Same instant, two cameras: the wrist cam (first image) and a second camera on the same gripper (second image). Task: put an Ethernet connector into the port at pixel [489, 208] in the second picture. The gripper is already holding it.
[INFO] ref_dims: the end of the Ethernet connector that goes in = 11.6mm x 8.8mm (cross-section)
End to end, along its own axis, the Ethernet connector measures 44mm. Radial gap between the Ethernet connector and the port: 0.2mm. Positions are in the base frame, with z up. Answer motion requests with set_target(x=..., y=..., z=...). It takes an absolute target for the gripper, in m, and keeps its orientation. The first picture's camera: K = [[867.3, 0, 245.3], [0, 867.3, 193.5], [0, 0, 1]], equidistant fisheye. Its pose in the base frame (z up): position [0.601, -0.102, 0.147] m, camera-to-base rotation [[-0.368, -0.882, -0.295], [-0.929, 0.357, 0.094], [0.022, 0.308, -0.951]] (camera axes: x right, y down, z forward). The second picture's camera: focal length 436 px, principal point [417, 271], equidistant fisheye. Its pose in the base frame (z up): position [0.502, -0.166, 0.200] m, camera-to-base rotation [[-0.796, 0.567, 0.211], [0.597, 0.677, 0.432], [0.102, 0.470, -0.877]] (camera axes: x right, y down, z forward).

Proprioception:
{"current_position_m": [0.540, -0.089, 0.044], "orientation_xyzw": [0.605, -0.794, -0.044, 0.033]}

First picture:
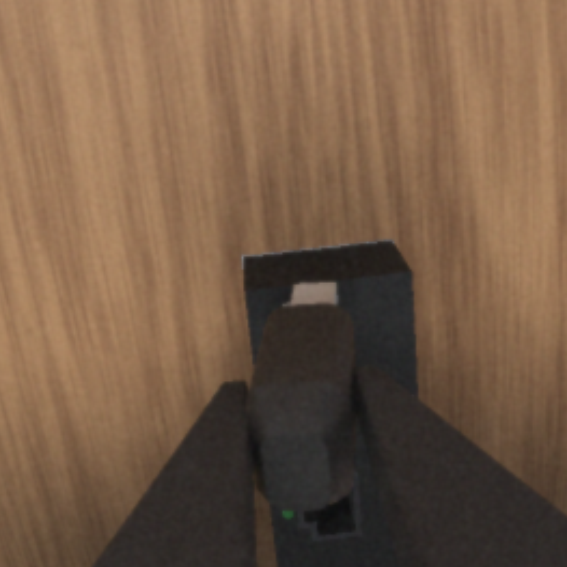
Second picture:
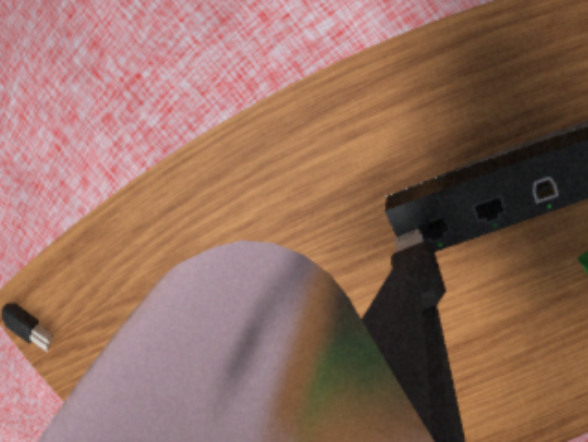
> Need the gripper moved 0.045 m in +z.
set_target(x=0.540, y=-0.089, z=0.089)

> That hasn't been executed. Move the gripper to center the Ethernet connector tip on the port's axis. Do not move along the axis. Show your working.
Now at [0.540, -0.089, 0.044]
Move by [-0.037, 0.010, 0.003]
x: 0.540 - 0.037 = 0.503
y: -0.089 + 0.010 = -0.079
z: 0.044 + 0.003 = 0.047
So: set_target(x=0.503, y=-0.079, z=0.047)
